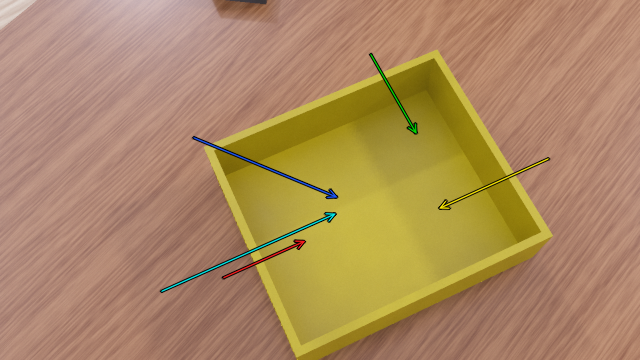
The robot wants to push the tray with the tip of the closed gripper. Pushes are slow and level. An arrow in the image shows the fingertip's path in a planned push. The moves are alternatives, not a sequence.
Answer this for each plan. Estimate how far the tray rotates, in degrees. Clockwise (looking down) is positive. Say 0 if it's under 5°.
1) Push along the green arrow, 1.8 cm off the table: 15
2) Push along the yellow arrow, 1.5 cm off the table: 7
